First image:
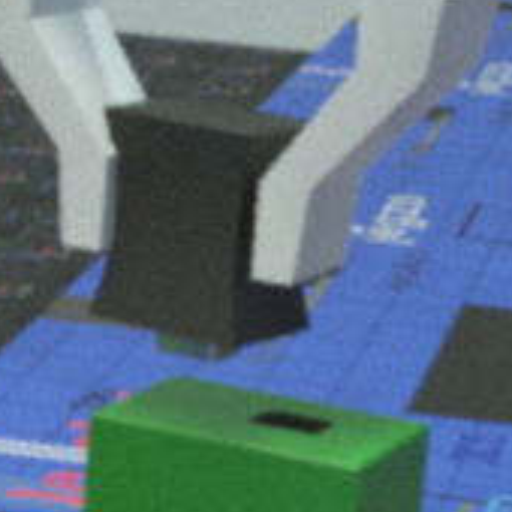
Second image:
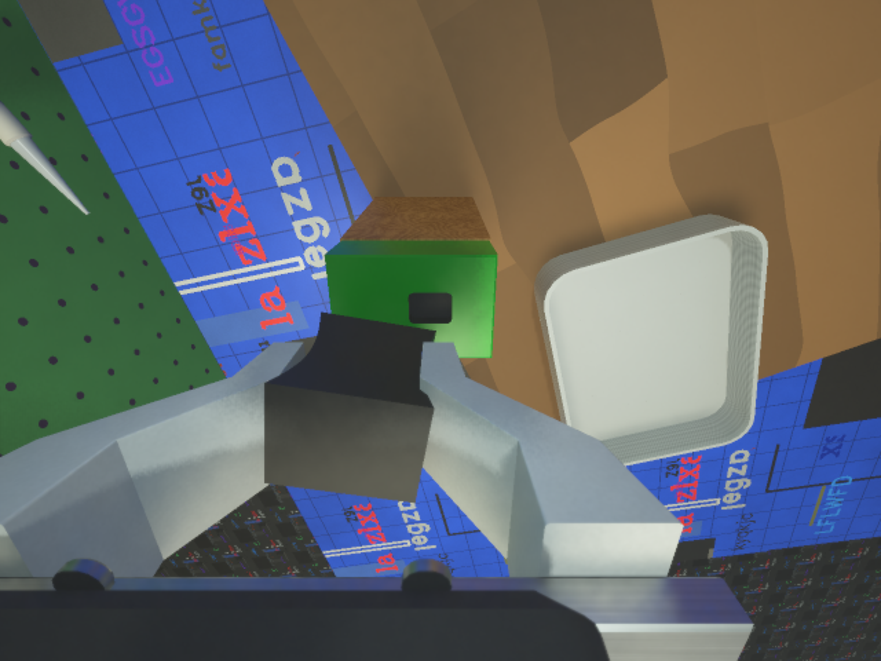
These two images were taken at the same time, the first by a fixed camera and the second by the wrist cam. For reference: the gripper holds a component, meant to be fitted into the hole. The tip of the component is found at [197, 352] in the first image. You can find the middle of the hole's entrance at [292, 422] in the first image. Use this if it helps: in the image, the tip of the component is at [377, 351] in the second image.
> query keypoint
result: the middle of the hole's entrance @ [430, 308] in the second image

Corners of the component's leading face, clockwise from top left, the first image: [153, 349], [184, 341], [240, 355], [210, 364]
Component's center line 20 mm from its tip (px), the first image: [206, 240]
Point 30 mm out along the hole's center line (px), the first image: [307, 256]
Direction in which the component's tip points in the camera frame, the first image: [-0.09, 0.98, 0.20]
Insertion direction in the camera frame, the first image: [-0.09, 0.97, 0.20]
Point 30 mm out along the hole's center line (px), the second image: [427, 351]
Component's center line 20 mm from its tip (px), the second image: [365, 387]
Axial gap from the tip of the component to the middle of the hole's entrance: 12 mm
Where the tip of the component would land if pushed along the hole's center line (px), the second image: [382, 335]
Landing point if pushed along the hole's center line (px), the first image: [191, 417]

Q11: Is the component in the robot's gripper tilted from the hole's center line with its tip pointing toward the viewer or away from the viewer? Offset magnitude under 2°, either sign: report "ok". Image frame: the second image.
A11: ok

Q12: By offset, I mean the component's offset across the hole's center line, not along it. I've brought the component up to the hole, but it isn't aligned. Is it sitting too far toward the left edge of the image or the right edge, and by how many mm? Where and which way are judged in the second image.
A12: The left edge, 13 mm

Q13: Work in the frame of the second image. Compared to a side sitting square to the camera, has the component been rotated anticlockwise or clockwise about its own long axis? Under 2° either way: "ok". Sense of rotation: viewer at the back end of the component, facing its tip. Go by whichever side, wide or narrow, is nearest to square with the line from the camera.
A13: Anticlockwise

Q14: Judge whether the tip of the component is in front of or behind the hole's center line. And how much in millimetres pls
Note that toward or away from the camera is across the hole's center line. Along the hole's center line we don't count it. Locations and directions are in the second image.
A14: 12 mm behind

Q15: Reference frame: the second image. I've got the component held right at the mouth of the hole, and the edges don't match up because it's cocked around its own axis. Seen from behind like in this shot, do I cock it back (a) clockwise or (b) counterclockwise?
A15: b

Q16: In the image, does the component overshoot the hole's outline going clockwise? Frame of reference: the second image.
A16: Yes.

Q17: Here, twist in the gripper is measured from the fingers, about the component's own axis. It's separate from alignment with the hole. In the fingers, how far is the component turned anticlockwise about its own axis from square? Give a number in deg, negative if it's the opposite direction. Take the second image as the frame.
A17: -10

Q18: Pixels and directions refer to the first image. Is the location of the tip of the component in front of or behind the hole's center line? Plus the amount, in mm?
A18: 2 mm in front
